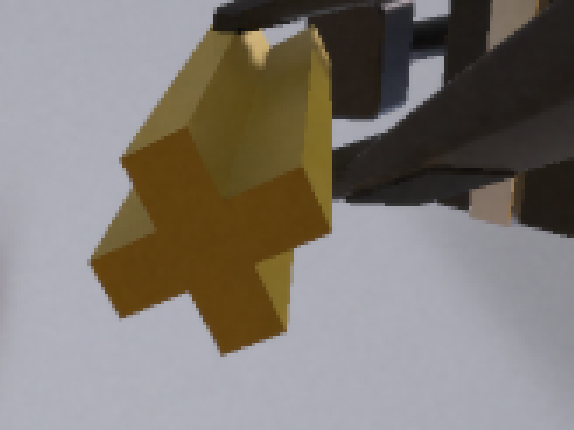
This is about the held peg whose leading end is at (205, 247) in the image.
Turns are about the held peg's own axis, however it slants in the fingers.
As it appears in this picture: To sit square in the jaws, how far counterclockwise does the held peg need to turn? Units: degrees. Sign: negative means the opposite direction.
-24

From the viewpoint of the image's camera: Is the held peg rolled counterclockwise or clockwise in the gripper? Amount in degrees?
24° counterclockwise

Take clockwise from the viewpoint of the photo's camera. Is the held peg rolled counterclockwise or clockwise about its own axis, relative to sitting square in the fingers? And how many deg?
24° counterclockwise
